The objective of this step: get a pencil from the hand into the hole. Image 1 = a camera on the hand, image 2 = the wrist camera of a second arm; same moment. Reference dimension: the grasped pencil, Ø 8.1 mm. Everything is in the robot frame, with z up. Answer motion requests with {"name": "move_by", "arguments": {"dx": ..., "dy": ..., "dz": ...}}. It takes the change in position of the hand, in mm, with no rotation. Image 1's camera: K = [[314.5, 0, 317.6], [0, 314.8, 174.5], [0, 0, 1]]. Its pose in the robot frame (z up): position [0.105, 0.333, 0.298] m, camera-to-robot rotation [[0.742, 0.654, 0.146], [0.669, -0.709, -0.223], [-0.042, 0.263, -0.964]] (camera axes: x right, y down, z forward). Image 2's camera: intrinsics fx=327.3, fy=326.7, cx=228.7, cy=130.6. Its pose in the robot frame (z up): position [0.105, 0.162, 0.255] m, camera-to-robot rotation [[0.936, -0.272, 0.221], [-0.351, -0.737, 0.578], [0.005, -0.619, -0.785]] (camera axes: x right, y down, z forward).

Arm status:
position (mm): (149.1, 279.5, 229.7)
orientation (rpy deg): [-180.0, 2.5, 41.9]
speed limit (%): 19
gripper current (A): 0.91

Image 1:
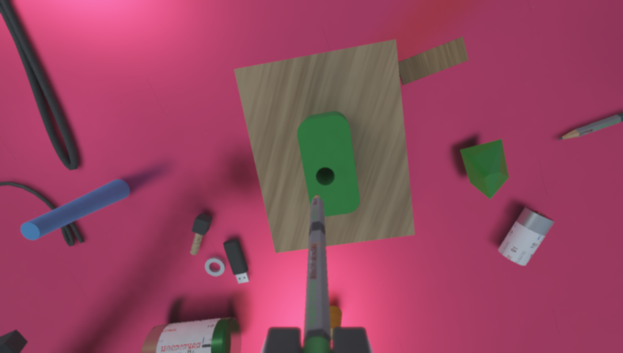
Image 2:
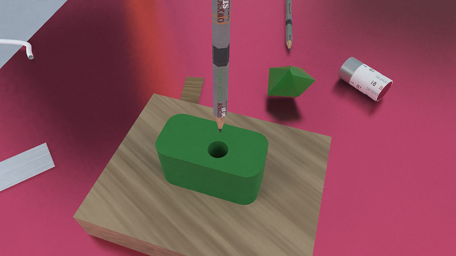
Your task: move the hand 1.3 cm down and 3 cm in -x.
{"name": "move_by", "arguments": {"dx": -30.0, "dy": 0.0, "dz": -13.0}}
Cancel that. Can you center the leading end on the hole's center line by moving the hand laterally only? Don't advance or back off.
{"name": "move_by", "arguments": {"dx": 0.3, "dy": 6.8, "dz": 0.0}}
